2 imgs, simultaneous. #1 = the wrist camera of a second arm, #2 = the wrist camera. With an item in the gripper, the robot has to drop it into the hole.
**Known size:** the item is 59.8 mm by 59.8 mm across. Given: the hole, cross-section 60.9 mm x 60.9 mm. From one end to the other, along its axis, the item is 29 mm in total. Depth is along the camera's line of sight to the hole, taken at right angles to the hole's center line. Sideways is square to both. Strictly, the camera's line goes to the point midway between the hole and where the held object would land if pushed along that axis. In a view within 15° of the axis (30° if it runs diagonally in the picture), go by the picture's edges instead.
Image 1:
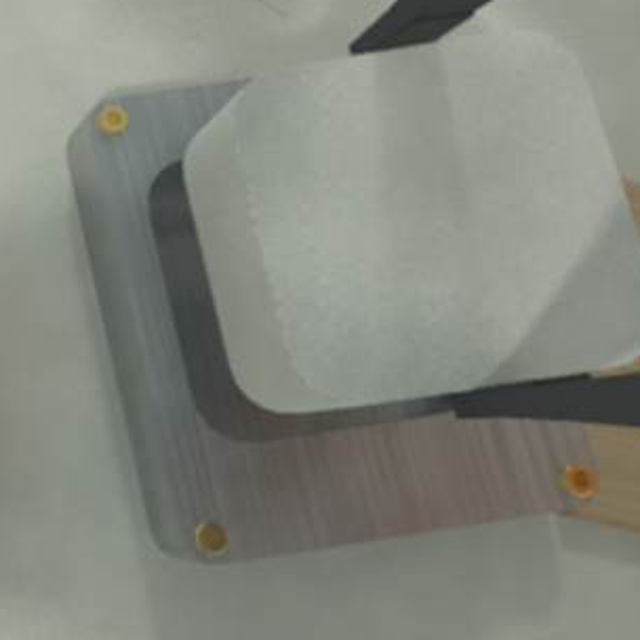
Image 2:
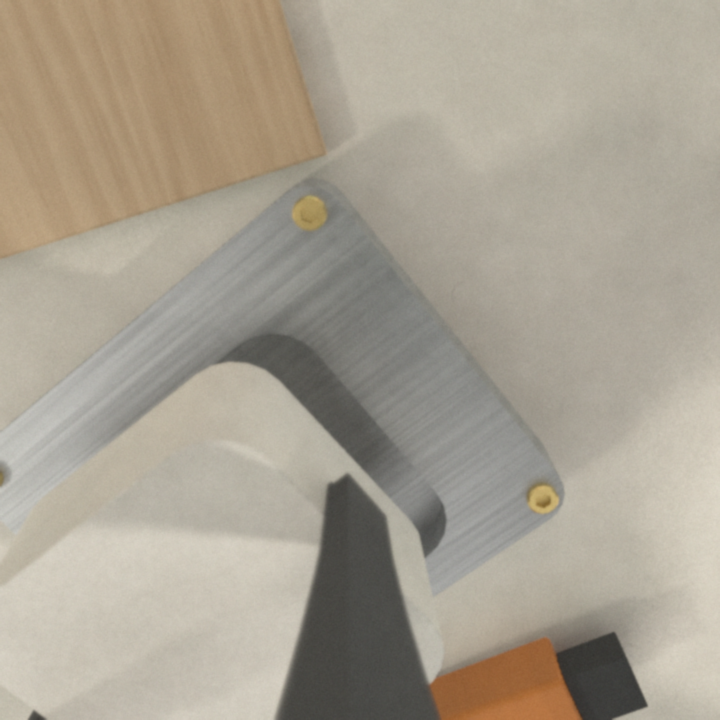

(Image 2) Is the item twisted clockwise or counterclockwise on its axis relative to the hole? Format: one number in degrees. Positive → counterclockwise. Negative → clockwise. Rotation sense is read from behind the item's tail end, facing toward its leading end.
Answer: 0
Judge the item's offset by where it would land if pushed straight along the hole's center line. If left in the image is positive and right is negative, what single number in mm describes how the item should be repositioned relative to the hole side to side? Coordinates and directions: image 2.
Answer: -5.2 mm
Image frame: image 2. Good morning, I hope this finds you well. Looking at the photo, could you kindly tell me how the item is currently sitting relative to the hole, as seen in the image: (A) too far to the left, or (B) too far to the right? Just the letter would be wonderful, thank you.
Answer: A
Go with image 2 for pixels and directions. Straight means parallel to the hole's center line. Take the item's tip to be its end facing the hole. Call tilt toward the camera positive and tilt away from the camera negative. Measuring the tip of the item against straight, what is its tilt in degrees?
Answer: +3°
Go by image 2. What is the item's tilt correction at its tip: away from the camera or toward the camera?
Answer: The tip needs 3° away from the camera.
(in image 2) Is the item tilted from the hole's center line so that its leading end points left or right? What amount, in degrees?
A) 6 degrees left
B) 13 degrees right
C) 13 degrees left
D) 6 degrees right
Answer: A
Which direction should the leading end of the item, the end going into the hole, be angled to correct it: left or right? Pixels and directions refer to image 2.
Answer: right
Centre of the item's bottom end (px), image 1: (360, 246)
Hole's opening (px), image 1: (311, 282)
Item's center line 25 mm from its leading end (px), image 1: (425, 218)
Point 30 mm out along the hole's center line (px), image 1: (396, 250)
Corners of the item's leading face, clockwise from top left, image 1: (172, 129), (473, 78), (564, 372), (242, 421)
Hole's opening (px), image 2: (265, 508)
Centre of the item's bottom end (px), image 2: (228, 541)
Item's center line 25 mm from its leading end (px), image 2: (214, 630)
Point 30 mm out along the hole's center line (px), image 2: (243, 590)
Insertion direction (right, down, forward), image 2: [0.02, -0.31, 0.95]
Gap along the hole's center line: 14.0 mm
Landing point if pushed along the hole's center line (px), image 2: (239, 506)
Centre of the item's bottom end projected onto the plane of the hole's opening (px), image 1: (323, 261)
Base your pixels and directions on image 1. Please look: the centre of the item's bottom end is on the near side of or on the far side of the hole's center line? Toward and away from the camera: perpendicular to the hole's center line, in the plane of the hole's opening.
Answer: Far side
